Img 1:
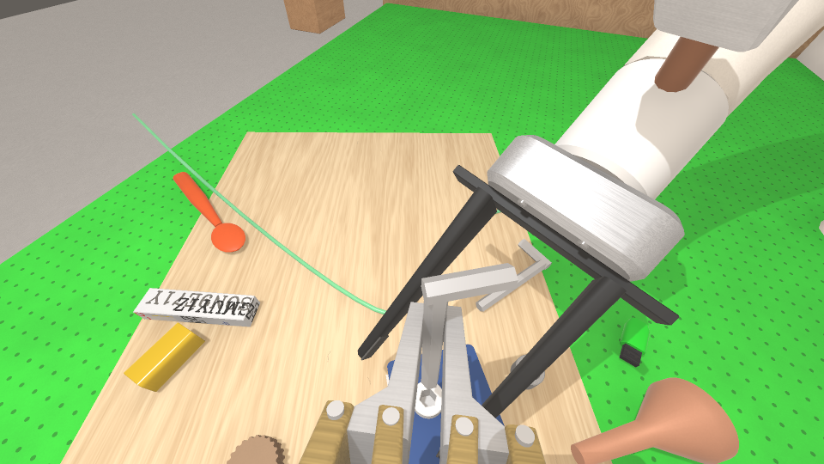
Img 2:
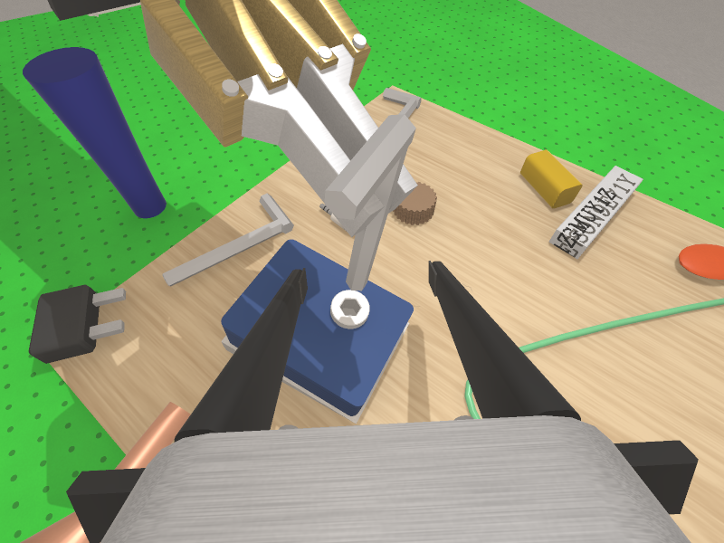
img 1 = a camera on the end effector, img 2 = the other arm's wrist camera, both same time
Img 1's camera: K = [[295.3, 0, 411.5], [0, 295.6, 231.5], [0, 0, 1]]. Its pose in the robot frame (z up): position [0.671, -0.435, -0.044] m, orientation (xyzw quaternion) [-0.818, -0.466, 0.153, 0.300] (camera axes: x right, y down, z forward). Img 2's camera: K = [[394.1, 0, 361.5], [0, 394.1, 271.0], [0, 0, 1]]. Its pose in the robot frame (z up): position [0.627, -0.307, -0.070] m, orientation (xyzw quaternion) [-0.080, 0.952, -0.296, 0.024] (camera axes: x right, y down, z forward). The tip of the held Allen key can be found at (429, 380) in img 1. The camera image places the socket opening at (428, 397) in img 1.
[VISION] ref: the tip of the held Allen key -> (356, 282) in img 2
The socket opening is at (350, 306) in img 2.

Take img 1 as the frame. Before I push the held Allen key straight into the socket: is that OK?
Yes. It's lined up and straight, so slide it straight in.
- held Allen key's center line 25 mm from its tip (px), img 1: (431, 360)
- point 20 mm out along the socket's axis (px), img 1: (429, 384)
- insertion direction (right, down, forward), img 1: [0.00, 0.74, 0.67]
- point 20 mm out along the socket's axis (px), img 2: (355, 288)
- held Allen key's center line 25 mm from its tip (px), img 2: (363, 252)
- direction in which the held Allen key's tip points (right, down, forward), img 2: [-0.13, 0.51, 0.85]
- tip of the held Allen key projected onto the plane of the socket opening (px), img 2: (350, 306)
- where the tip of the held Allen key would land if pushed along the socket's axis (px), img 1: (428, 397)
